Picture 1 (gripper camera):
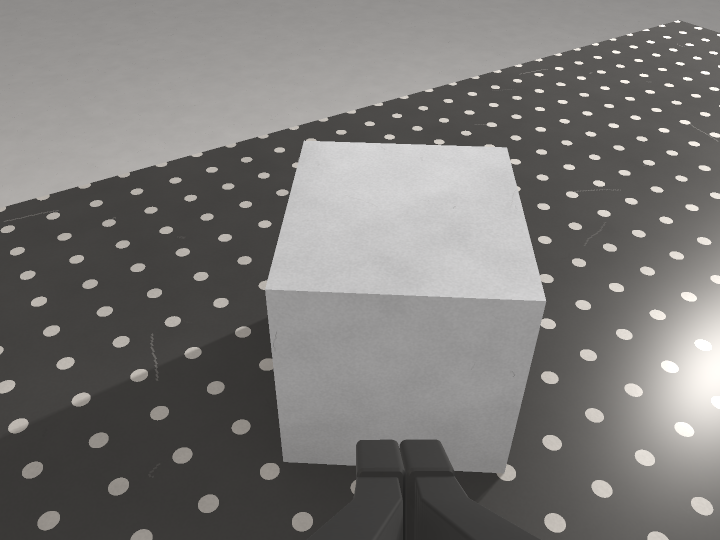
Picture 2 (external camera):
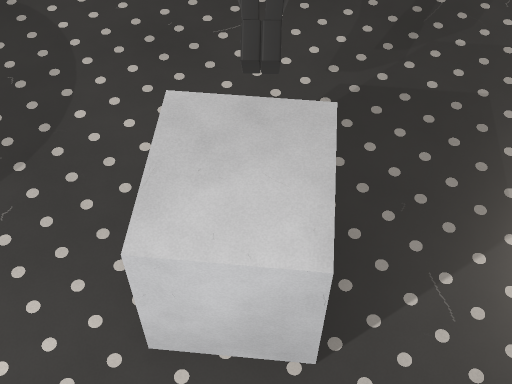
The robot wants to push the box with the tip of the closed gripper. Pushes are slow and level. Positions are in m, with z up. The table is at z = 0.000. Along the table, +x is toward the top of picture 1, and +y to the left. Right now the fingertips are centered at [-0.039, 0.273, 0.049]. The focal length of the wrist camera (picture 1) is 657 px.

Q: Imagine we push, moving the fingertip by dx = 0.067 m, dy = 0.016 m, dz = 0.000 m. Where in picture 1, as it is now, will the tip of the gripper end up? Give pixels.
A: [334, 290]

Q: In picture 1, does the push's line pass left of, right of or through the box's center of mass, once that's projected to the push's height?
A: Left of it

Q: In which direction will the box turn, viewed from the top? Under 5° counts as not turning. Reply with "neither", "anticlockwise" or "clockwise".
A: clockwise

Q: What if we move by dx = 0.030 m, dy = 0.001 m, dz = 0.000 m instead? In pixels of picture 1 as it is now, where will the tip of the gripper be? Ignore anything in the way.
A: [389, 390]
